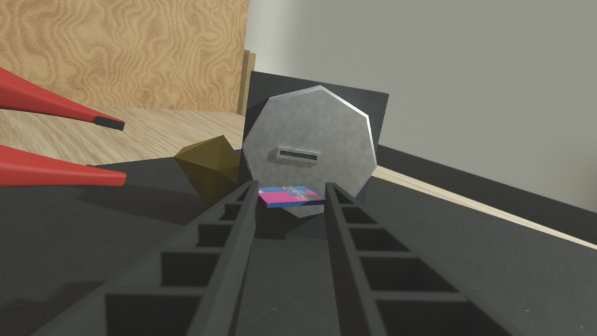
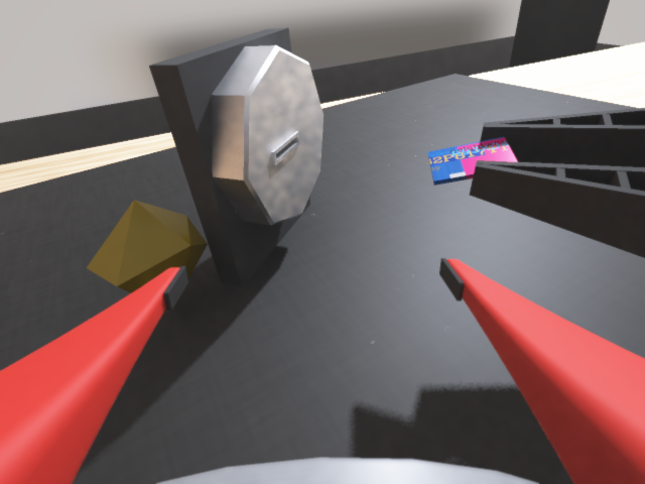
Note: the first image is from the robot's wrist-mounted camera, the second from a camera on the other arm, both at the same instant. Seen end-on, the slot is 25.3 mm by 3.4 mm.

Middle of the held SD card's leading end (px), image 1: [278, 189]
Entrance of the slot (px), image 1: [298, 155]
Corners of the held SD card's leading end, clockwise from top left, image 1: [252, 188], [302, 185], [302, 190], [252, 192]
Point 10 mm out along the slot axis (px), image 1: [298, 159]
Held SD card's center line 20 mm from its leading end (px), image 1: [289, 197]
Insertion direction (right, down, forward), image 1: [-0.01, -0.27, 0.96]
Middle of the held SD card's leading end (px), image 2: [430, 167]
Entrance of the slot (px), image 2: [287, 147]
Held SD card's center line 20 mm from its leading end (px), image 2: [480, 158]
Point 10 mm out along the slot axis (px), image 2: [305, 149]
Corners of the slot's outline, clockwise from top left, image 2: [275, 154], [297, 136], [298, 141], [277, 160]
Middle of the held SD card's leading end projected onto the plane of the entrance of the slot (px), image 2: [277, 155]
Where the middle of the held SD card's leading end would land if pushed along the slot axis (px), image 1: [282, 152]
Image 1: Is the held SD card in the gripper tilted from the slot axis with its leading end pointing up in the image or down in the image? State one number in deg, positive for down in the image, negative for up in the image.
8.4
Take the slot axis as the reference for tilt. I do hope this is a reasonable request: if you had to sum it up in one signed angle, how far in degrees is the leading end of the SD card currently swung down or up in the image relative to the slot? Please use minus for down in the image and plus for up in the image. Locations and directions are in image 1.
-8.4°
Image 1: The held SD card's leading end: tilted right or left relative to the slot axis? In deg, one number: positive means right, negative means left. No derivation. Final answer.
-15.8
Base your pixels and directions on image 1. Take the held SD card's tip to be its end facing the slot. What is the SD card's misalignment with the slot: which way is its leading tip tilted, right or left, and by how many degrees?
Left, 15.8 degrees
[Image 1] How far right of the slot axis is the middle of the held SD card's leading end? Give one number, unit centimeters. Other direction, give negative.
-1.1
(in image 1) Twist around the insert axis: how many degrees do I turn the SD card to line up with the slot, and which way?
7.5°, clockwise
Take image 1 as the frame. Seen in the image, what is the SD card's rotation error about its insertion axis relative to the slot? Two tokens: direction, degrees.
anticlockwise 7.5
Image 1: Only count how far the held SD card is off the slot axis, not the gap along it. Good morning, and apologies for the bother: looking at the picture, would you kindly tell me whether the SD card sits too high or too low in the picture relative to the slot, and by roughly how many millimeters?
Too high, by 2 mm
